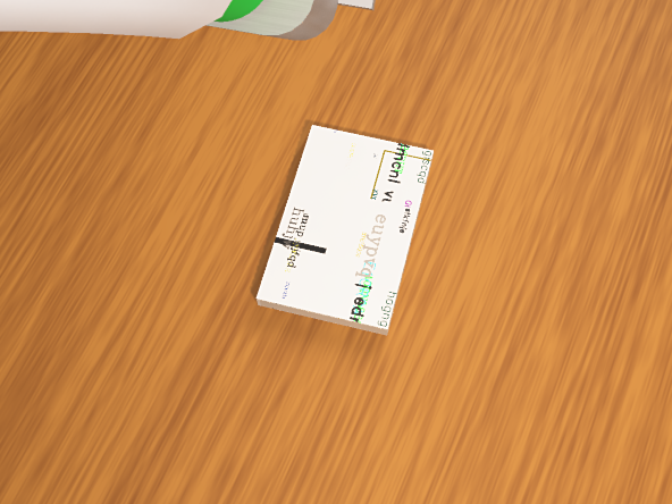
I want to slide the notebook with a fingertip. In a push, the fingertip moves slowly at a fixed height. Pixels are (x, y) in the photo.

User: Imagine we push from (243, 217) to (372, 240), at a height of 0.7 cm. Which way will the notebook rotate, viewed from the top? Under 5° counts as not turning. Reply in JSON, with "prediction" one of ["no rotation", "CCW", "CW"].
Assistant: {"prediction": "CCW"}

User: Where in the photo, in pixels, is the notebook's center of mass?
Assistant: (348, 225)

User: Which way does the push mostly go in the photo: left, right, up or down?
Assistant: right
